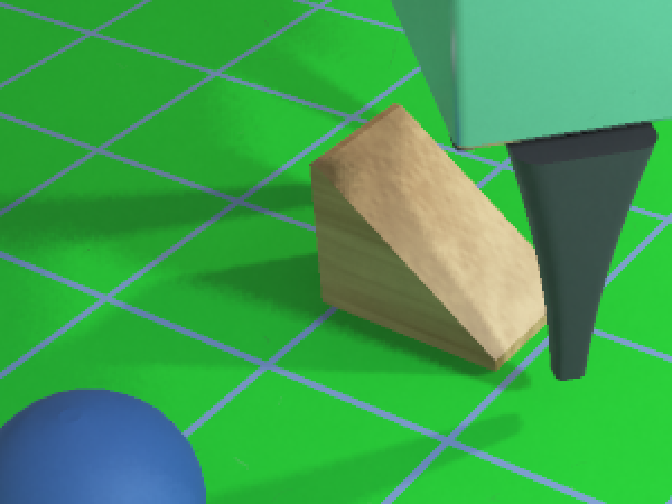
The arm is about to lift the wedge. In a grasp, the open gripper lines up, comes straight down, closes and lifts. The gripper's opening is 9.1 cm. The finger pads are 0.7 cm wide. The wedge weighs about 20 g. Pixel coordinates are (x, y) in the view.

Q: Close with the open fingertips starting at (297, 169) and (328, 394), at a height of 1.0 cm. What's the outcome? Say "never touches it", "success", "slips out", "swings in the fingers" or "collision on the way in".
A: slips out
